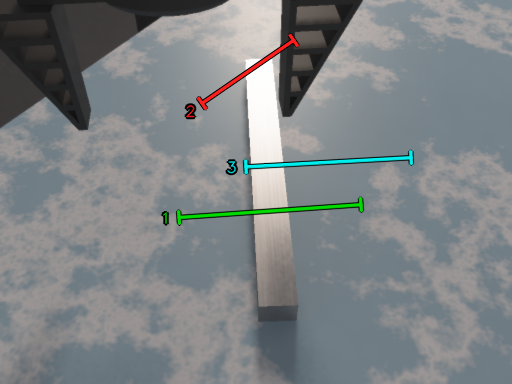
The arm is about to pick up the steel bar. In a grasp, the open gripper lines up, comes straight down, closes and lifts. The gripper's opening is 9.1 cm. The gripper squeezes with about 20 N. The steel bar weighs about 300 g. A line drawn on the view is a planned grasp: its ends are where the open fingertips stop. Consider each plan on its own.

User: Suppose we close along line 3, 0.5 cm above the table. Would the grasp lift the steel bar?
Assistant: Yes.

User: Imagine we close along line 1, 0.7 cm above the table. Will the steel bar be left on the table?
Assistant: No.

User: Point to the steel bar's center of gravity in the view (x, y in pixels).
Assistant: (266, 165)
